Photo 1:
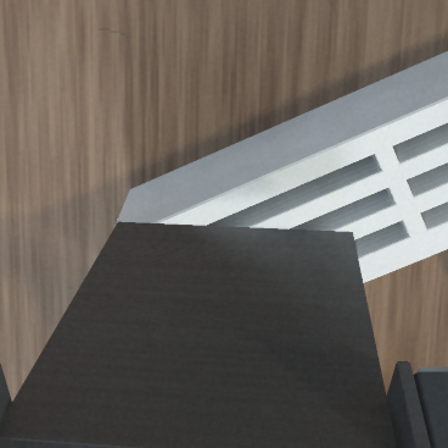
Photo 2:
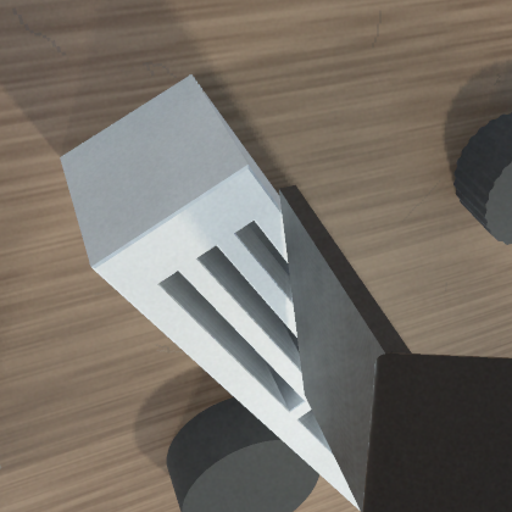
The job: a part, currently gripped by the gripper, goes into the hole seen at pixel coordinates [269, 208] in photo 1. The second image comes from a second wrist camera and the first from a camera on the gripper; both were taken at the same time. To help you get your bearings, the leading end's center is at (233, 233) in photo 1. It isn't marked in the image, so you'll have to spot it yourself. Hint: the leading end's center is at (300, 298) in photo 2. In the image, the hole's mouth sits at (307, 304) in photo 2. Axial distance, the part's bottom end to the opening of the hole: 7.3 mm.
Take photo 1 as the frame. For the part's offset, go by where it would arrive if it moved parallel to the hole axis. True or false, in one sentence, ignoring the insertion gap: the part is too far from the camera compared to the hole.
True, it is too far from the camera.
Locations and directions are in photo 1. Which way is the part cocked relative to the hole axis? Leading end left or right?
right
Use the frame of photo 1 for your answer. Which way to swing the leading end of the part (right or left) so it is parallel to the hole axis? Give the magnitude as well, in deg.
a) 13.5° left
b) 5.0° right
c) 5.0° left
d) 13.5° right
c
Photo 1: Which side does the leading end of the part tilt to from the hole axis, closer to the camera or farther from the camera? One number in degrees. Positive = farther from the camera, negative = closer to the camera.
-1.6
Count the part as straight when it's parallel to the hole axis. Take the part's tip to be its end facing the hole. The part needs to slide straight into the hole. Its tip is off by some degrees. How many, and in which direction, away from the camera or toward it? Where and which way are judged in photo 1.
1.6 degrees, toward the camera.
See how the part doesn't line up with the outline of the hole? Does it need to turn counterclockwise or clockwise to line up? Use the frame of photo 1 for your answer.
counterclockwise
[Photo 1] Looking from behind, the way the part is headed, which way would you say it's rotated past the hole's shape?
Clockwise.
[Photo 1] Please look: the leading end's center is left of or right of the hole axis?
left
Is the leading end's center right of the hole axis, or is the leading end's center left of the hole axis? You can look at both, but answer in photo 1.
left
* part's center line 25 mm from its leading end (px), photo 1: (224, 280)
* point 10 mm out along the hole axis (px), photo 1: (272, 222)
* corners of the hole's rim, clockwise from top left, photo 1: (161, 244), (374, 153), (381, 171), (169, 260)
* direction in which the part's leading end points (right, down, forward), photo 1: [0.12, -0.24, 0.96]
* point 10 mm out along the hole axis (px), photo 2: (323, 331)
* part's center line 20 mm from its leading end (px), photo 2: (331, 354)
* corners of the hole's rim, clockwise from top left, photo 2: (235, 233), (254, 220), (363, 360), (348, 370)
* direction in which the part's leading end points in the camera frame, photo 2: [-0.44, -0.50, 0.74]
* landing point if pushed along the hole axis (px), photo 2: (288, 279)
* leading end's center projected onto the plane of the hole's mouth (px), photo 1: (233, 222)
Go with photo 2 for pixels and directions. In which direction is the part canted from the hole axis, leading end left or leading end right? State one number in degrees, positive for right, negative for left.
0.6
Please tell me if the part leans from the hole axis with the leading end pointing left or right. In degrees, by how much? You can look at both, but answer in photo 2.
0.6° right
